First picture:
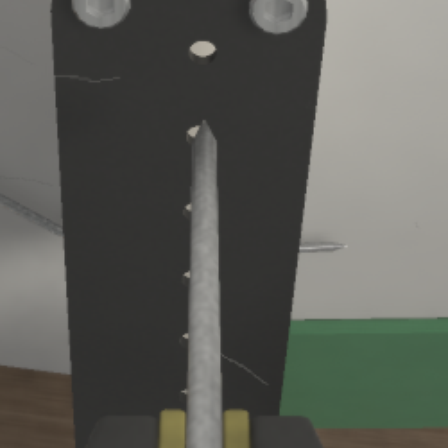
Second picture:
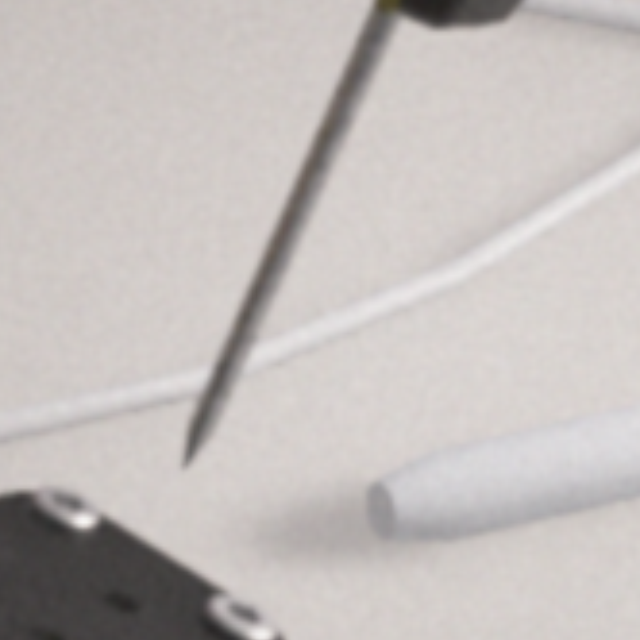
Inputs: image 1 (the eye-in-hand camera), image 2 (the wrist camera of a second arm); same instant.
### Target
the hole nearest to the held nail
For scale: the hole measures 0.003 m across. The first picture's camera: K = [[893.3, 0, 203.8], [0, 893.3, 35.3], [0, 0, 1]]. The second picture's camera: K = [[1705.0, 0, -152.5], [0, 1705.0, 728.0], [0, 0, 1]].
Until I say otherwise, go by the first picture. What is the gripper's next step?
It's lined up and straight, so push it straight in.

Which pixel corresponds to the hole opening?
(202, 52)

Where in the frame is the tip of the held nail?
(204, 121)

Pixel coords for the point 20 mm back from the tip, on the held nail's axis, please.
(204, 272)

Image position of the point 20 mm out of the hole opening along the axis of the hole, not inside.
(202, 167)

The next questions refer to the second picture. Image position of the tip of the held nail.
(183, 468)

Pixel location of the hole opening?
(121, 602)

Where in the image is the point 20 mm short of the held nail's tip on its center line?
(291, 225)

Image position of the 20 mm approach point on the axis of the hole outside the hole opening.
(218, 385)

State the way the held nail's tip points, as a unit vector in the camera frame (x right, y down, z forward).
[-0.27, 0.78, 0.56]

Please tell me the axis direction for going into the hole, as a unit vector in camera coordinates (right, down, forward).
[-0.27, 0.78, 0.56]

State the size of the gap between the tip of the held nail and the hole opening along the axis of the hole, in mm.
13

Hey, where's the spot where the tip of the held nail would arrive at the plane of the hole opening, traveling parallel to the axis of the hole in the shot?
(123, 603)

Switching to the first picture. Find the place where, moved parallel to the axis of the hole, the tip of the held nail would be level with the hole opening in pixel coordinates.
(204, 53)
